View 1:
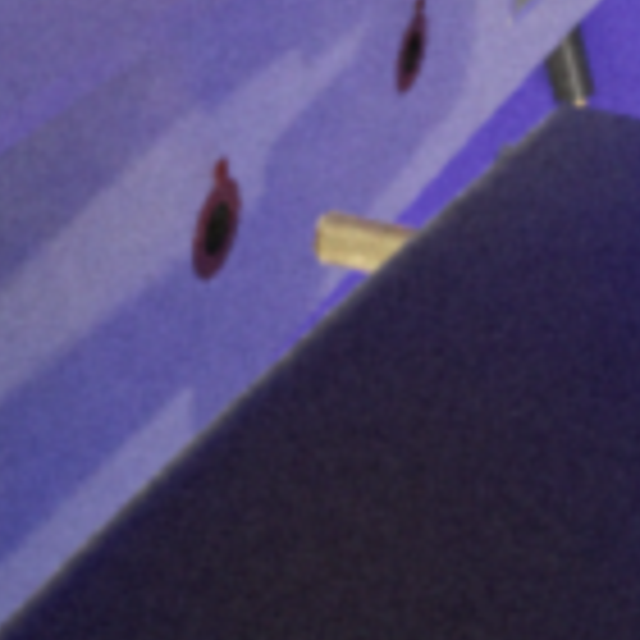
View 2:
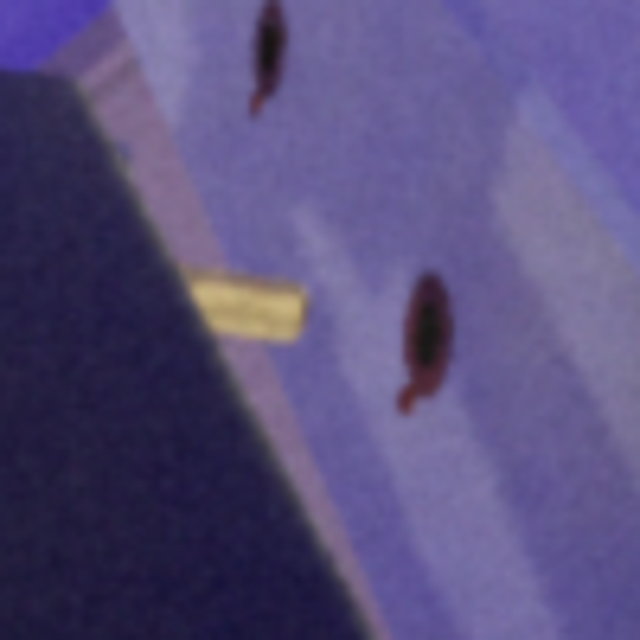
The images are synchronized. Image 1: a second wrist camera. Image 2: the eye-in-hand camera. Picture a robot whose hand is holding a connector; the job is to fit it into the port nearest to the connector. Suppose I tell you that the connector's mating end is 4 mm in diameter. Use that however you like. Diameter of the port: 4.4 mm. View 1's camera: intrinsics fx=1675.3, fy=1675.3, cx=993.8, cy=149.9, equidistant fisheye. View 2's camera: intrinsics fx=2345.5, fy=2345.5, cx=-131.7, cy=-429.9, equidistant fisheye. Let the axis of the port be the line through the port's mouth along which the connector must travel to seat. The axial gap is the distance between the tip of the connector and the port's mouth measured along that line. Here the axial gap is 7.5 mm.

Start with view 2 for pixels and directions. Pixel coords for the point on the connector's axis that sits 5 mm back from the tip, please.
x=225, y=302
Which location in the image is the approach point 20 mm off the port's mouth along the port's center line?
x=119, y=328
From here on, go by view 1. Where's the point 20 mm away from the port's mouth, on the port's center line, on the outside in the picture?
x=456, y=298
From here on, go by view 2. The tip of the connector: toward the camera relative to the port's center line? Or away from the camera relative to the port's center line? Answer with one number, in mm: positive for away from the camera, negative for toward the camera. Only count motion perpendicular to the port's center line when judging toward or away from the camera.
+2.5
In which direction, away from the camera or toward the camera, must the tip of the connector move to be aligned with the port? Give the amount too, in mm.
2.5 mm toward
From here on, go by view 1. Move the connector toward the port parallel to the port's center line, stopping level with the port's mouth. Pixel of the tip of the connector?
x=233, y=209
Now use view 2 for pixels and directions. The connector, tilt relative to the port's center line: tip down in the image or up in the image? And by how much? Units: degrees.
7° down
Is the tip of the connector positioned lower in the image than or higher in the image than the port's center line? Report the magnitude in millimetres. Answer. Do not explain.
1.2 mm higher
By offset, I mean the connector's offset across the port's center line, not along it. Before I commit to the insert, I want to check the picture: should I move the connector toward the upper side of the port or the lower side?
Move it toward the lower side in the picture.
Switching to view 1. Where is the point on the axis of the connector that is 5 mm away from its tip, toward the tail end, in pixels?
x=381, y=247
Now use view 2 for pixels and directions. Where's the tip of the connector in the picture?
x=303, y=314
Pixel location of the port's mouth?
x=427, y=335
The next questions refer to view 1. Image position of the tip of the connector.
x=318, y=234
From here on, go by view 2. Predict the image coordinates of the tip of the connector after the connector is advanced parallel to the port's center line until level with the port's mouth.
x=413, y=316
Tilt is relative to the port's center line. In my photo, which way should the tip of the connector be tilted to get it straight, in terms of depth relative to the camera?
Away from the camera
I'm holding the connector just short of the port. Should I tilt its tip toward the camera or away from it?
Away from the camera.
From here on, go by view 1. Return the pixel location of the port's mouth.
x=216, y=228
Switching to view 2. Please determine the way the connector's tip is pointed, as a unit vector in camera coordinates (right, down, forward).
[0.98, 0.17, -0.05]
